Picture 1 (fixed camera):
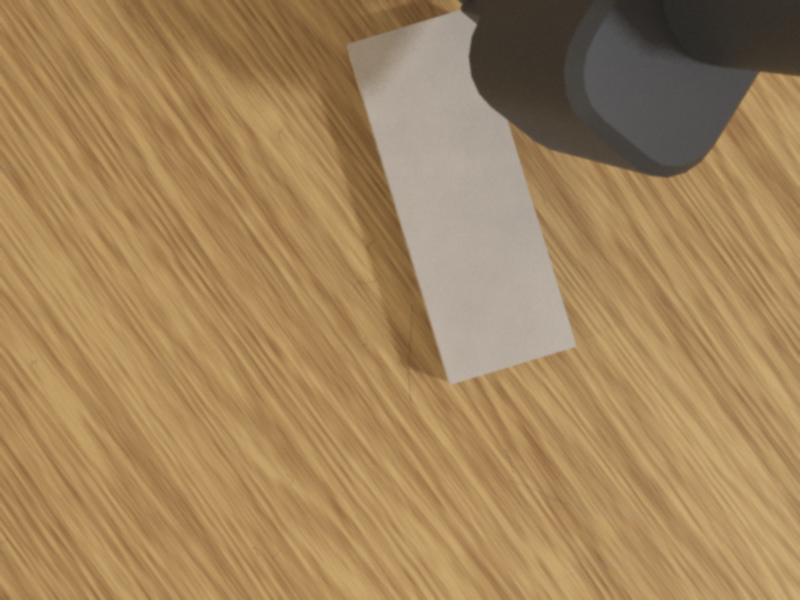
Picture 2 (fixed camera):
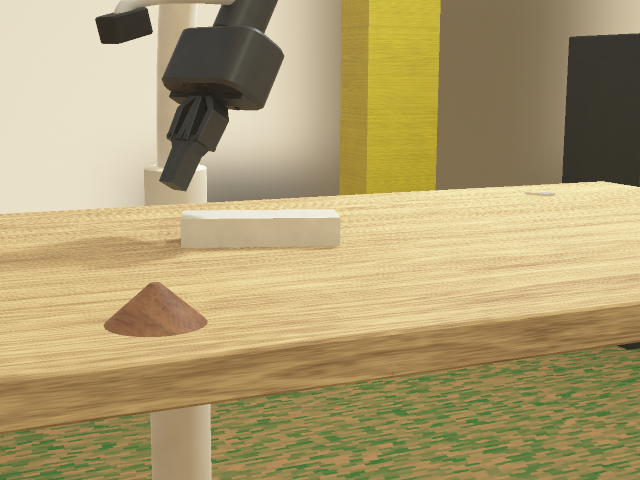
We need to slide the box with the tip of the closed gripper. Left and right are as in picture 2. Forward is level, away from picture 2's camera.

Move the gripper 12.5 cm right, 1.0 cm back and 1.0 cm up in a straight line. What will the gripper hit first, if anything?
Nothing
